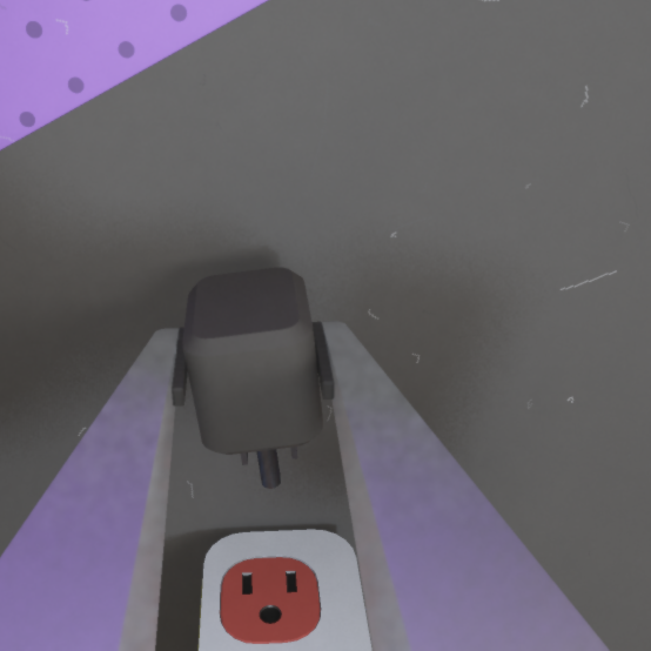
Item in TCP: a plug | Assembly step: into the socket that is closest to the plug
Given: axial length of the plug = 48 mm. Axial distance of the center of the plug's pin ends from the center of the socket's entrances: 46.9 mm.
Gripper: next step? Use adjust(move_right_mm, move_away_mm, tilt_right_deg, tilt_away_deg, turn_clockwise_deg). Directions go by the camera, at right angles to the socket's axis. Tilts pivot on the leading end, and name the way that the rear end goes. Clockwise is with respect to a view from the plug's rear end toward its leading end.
adjust(-1.3, 1.0, 5, -1, 1)
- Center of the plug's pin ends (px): (270, 467)
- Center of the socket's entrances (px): (269, 596)
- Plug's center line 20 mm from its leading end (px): (260, 402)
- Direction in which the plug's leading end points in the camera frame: [0.12, 0.88, 0.45]
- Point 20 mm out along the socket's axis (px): (268, 544)
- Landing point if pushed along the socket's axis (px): (274, 599)
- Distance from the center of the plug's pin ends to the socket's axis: 1.6 mm
